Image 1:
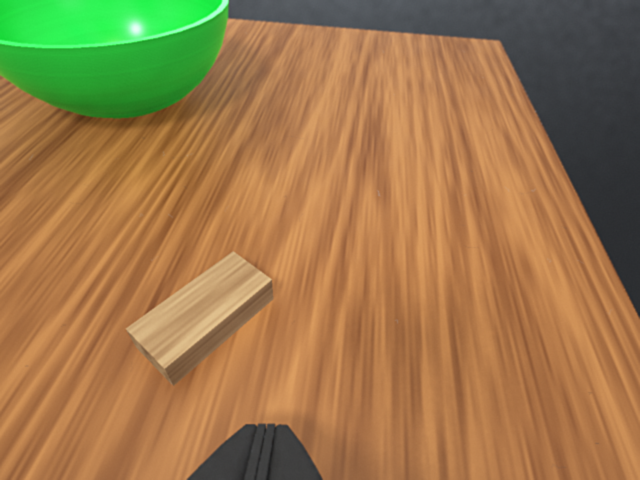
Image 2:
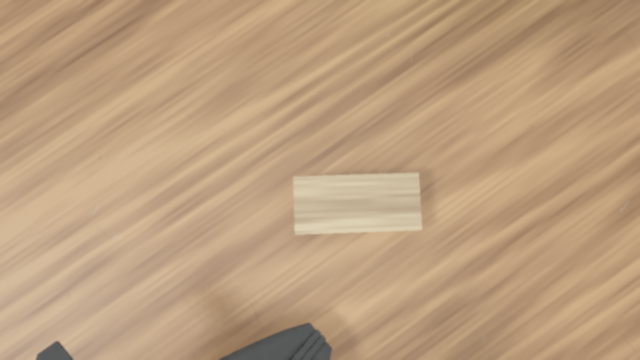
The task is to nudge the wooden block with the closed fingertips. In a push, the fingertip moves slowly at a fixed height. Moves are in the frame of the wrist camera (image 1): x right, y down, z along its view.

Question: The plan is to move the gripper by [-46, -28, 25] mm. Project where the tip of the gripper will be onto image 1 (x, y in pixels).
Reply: [135, 326]

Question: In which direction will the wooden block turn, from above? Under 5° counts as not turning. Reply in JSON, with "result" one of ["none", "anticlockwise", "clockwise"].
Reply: {"result": "clockwise"}

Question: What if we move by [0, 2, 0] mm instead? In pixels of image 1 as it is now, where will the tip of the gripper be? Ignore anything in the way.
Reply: [266, 457]
